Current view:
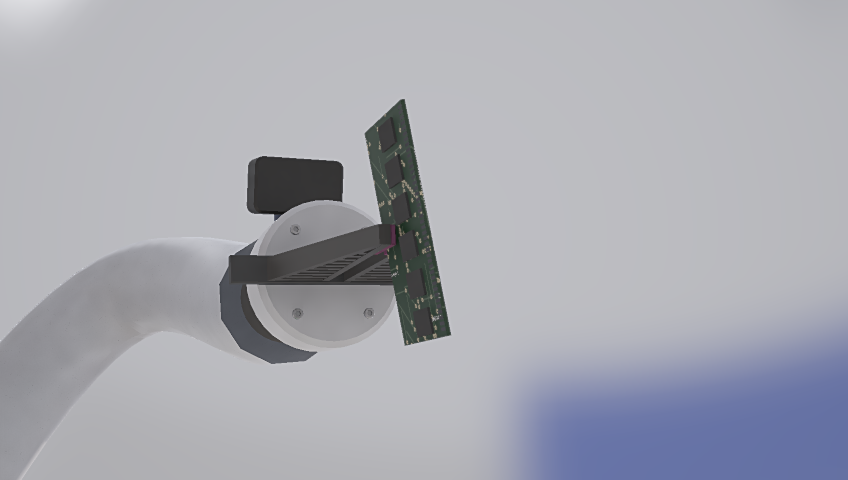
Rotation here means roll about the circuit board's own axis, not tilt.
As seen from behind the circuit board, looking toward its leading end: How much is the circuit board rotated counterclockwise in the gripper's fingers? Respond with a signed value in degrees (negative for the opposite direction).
-8.6

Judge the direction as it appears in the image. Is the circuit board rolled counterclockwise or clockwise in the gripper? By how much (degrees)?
8.6° counterclockwise

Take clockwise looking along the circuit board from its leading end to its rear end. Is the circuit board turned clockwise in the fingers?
no

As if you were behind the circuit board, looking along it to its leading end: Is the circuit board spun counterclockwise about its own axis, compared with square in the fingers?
no
